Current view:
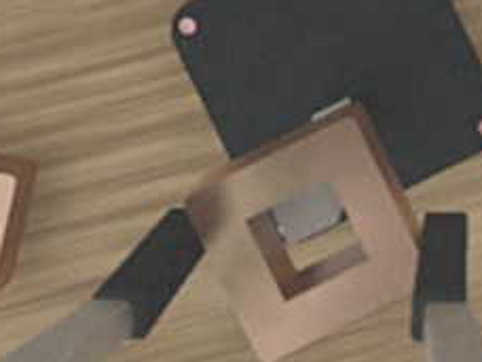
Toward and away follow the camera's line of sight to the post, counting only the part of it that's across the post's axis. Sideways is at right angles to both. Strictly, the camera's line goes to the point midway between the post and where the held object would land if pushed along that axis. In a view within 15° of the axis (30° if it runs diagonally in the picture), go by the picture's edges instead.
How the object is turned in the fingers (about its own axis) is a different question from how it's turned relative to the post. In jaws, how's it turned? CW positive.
-27°
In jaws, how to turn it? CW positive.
+27°
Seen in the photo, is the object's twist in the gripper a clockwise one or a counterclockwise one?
It's a counterclockwise twist.
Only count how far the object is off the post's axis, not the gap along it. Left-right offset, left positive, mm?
-3 mm
